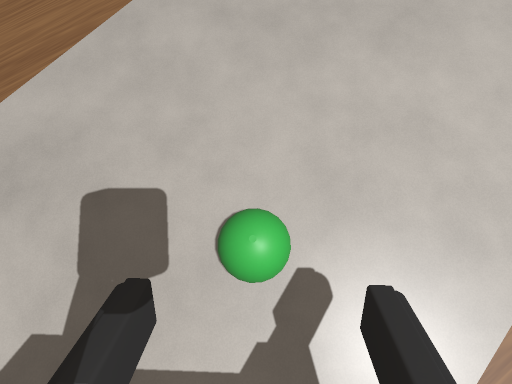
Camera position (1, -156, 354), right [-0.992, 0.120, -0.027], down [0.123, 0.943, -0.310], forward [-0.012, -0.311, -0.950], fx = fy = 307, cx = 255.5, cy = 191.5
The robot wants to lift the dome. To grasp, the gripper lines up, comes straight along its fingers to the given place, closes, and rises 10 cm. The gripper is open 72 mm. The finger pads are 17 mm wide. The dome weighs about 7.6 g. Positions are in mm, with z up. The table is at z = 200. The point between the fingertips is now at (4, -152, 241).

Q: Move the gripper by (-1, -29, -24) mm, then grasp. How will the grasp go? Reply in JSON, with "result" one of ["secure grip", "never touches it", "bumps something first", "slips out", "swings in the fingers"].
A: {"result": "slips out"}

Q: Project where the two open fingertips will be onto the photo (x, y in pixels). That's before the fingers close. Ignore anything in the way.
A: (173, 232) and (333, 235)

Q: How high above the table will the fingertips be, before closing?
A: 17 mm
